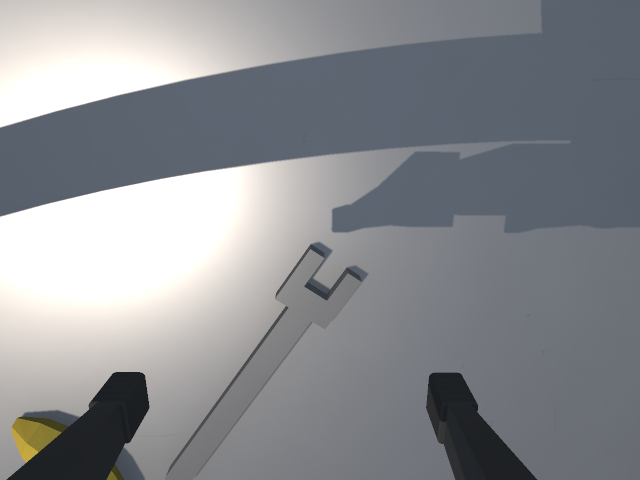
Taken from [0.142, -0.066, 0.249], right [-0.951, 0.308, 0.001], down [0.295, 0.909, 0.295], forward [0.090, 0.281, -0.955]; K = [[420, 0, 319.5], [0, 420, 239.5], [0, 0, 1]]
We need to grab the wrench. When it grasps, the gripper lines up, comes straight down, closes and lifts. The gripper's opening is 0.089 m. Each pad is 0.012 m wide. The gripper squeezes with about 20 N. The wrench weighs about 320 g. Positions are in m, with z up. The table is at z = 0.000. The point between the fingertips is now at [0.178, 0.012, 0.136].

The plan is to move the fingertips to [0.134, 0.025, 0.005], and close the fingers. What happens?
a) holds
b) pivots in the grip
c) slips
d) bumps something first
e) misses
d

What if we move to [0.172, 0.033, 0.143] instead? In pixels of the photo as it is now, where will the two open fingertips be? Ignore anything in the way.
[186, 451] and [468, 451]
